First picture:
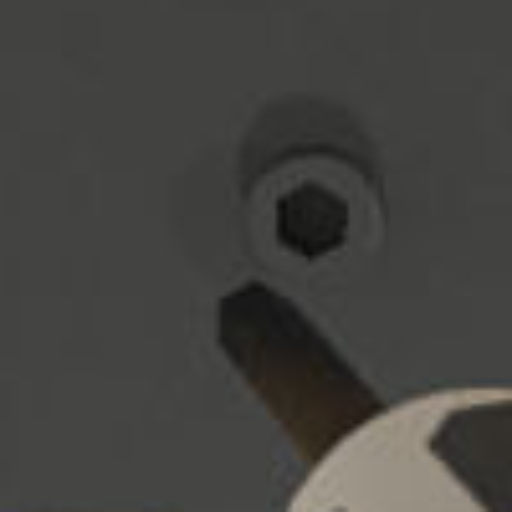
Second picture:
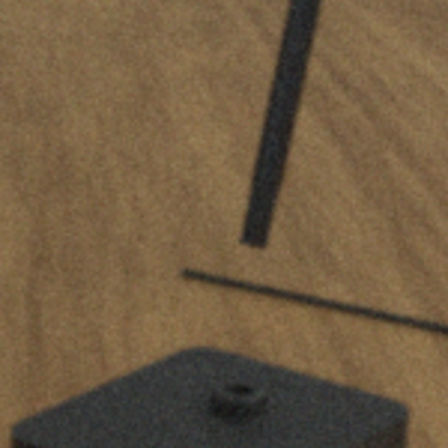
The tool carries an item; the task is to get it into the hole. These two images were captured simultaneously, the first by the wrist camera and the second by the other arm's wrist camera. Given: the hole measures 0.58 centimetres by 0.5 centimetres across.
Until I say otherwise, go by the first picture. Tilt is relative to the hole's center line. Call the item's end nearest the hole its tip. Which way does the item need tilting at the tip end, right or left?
Right
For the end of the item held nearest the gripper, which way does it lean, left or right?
right
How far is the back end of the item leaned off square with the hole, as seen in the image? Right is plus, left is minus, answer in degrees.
15°
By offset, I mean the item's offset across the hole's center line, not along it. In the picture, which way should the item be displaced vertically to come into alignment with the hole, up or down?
Up
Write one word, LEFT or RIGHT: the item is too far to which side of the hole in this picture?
LEFT
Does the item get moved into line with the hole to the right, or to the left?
right
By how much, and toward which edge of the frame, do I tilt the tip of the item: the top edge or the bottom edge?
2° toward the bottom edge
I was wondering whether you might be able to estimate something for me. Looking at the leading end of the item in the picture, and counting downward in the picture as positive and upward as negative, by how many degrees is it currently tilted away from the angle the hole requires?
-2°
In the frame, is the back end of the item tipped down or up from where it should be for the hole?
down
